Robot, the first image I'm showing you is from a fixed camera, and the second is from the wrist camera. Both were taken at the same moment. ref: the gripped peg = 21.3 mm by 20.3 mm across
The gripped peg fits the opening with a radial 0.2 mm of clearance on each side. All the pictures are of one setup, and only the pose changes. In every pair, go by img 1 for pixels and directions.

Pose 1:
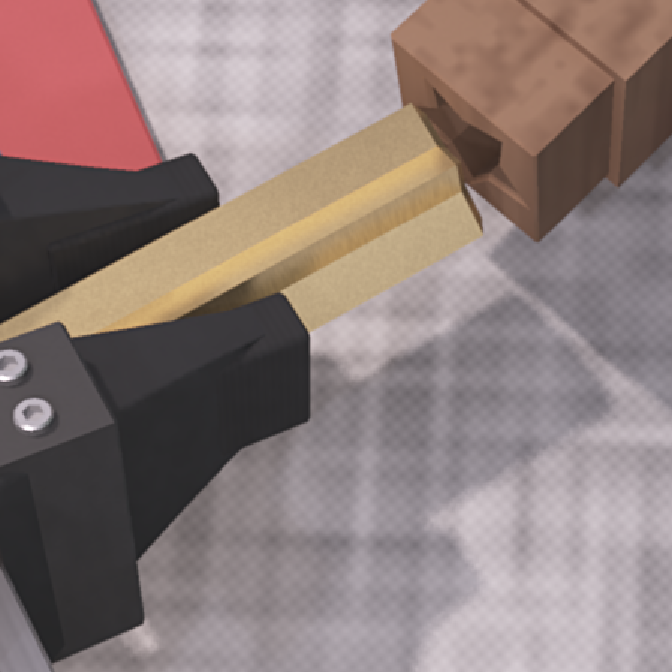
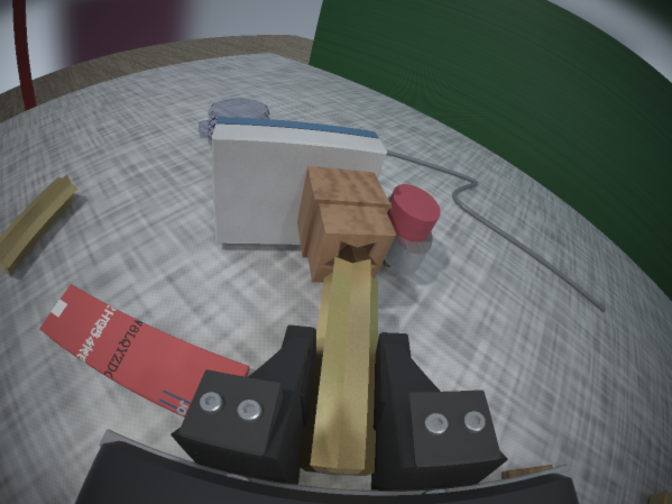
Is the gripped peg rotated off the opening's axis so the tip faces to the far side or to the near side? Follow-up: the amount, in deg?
near side, 6°

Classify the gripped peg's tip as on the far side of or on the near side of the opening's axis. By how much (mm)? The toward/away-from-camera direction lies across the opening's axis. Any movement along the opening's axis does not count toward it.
far side, 3 mm
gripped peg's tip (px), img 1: (450, 167)
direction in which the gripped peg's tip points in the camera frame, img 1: [0.85, -0.49, 0.17]
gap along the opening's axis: 3 mm

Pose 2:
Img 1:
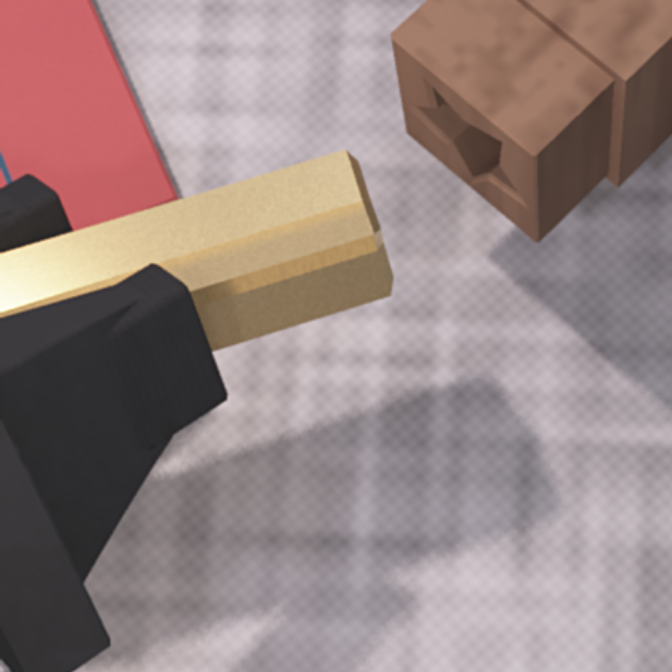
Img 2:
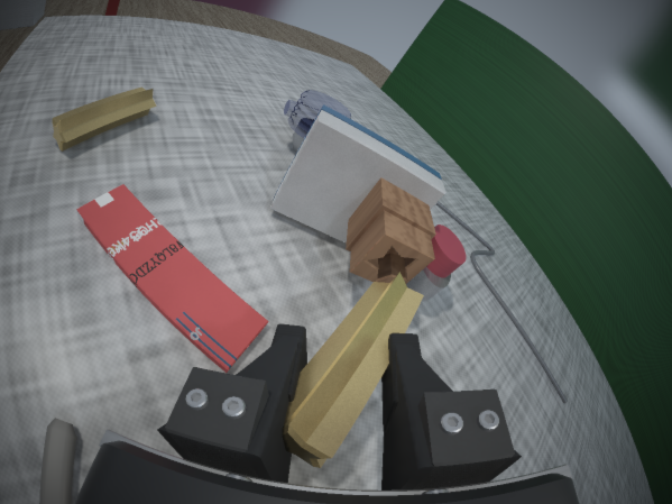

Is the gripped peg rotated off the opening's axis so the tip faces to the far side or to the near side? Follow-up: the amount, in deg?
near side, 11°

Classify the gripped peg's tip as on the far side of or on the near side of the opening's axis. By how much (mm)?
near side, 3 mm
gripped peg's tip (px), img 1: (374, 216)
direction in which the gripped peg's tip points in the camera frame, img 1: [0.95, -0.30, 0.10]
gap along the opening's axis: 18 mm

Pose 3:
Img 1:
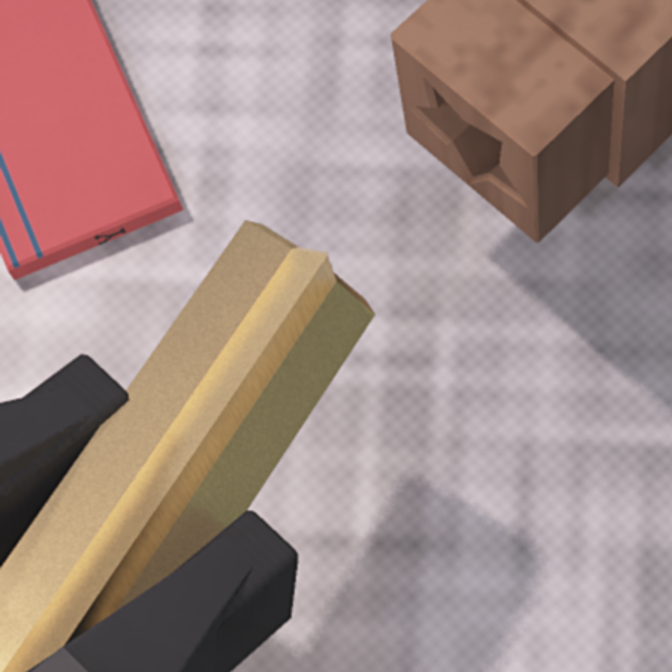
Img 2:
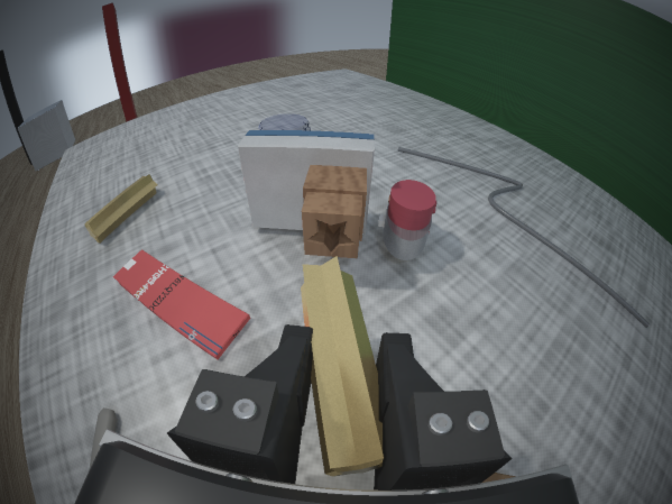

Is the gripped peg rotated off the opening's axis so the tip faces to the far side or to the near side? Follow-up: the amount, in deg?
far side, 8°

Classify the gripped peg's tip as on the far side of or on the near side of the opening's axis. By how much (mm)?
near side, 7 mm
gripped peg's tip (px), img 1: (308, 265)
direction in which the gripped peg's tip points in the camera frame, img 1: [0.49, -0.80, 0.34]
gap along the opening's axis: 30 mm

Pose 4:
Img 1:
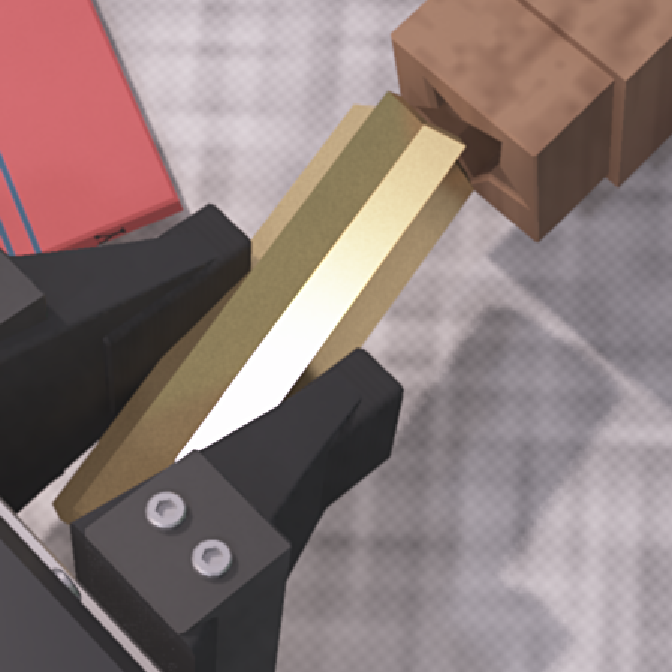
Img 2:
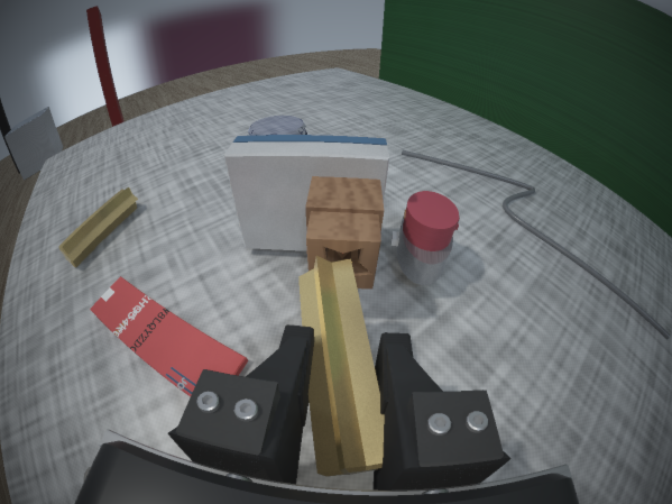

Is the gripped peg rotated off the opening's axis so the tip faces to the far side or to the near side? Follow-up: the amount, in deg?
far side, 3°

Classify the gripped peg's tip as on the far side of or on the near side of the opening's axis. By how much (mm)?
far side, 2 mm
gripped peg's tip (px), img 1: (422, 133)
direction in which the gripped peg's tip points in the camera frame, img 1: [0.54, -0.79, 0.27]
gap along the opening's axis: 3 mm

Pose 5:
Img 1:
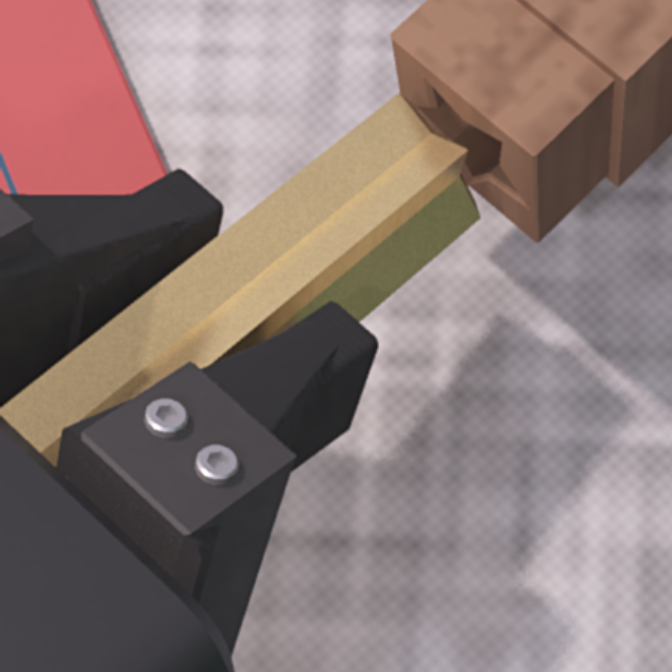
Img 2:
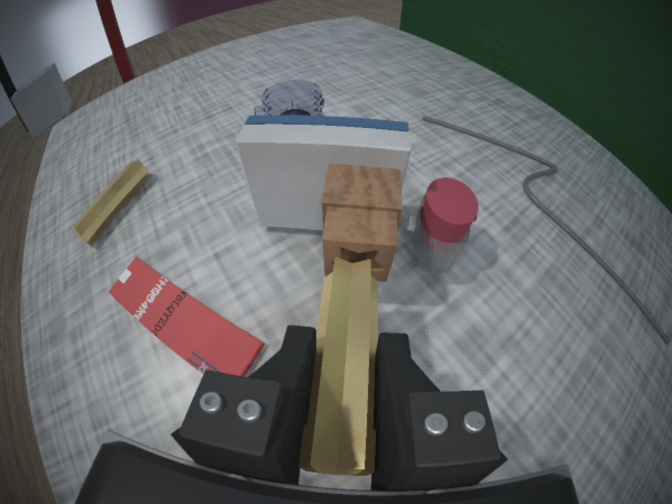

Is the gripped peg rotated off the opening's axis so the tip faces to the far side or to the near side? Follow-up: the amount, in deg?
far side, 11°

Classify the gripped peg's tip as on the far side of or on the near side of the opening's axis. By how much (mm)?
far side, 1 mm
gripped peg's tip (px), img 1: (434, 154)
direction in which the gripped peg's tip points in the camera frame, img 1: [0.66, -0.62, 0.42]
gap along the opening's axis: 4 mm

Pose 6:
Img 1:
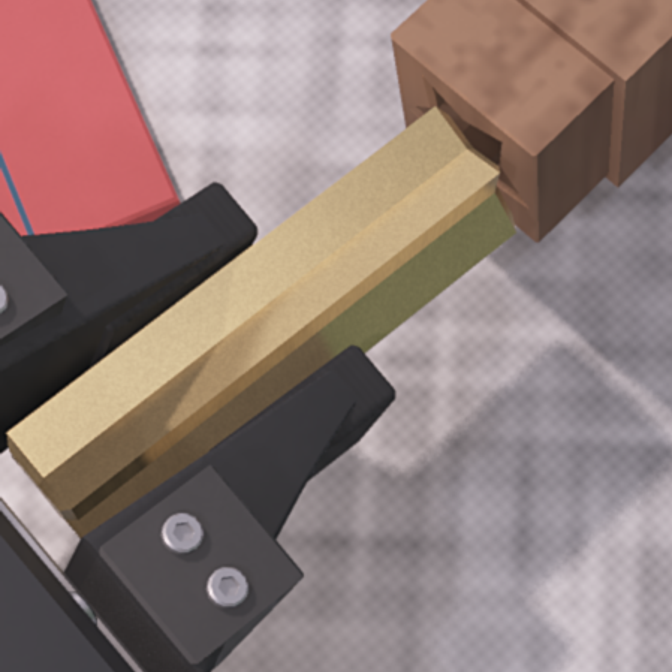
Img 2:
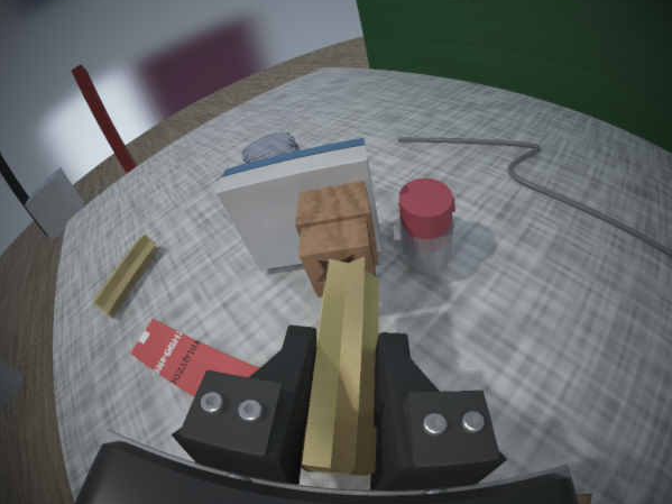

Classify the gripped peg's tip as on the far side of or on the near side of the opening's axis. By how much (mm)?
near side, 6 mm
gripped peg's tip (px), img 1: (473, 164)
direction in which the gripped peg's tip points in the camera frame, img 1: [0.74, -0.62, 0.26]
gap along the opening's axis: 3 mm
